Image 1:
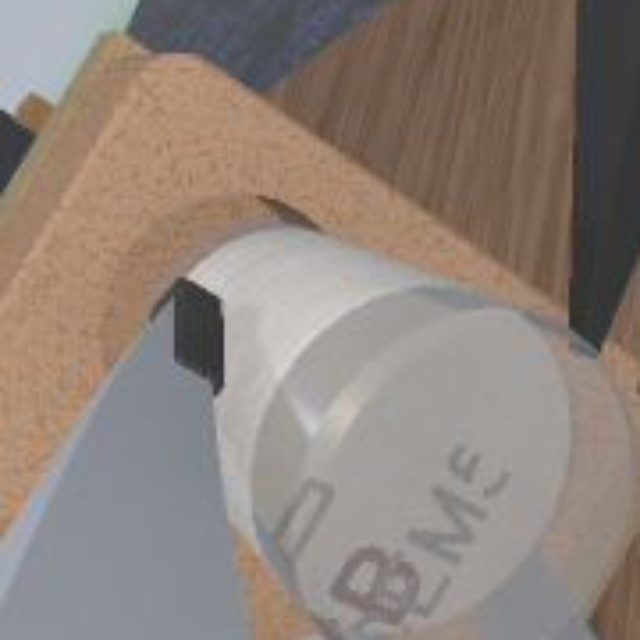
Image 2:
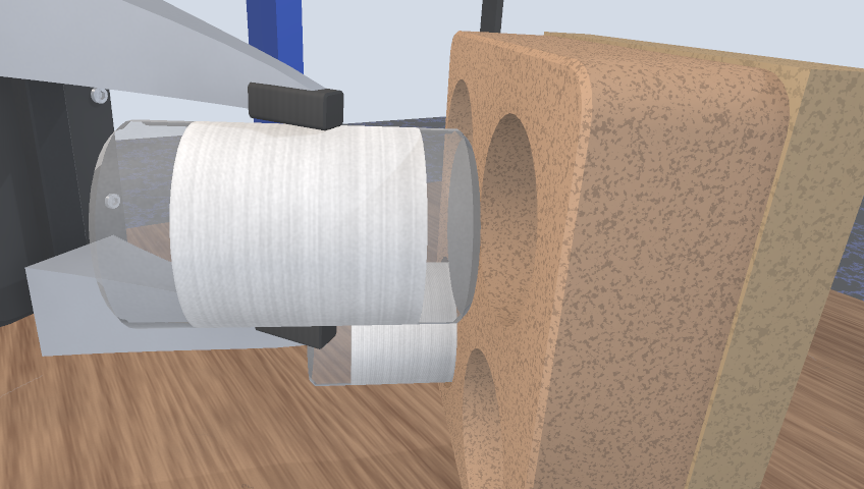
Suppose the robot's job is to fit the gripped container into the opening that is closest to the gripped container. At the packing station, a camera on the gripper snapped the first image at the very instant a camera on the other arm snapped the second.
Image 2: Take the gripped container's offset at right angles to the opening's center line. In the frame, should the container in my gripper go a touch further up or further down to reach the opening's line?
up

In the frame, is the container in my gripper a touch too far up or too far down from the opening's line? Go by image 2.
down

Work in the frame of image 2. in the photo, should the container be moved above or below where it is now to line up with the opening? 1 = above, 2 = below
1

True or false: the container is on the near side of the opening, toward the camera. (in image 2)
False
